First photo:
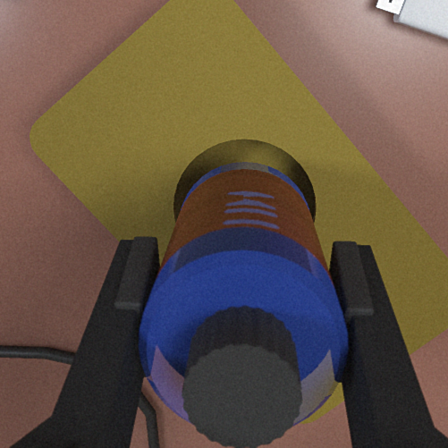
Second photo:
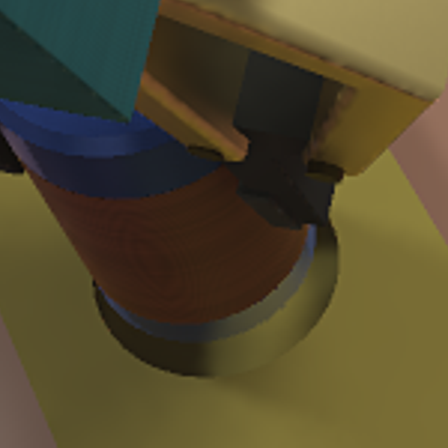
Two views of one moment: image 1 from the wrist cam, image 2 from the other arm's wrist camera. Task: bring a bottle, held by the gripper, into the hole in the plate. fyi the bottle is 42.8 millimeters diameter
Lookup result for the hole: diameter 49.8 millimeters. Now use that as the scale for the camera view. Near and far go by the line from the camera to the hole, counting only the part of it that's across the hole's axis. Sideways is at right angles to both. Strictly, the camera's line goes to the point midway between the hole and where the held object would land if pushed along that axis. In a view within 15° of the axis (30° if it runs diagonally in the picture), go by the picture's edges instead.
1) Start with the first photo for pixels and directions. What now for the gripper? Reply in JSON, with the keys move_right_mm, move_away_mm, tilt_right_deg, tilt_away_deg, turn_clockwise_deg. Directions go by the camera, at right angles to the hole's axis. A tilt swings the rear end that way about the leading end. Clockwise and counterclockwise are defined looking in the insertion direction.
{"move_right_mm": -0.3, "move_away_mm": -1.2, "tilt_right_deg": 0, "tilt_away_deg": 0, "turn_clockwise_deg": 0}
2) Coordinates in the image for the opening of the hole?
(244, 208)
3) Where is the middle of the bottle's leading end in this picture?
(245, 222)
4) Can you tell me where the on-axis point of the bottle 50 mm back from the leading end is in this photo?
(243, 307)
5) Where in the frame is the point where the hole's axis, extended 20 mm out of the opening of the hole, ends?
(244, 232)
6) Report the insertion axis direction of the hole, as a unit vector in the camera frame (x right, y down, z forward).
[0.02, -0.20, 0.98]
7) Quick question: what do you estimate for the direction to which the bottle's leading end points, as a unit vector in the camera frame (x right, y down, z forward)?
[0.02, -0.20, 0.98]
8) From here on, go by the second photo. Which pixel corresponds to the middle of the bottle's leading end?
(206, 247)
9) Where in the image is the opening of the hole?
(216, 264)
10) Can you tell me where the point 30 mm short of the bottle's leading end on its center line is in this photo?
(170, 162)
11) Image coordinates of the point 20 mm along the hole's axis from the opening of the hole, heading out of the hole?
(195, 213)
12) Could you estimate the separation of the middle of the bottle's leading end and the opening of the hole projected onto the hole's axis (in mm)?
10 mm
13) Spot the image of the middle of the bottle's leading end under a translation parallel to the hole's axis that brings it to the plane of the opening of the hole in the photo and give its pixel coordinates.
(216, 270)
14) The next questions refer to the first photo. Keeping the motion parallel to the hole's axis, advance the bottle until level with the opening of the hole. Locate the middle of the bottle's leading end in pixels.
(245, 211)
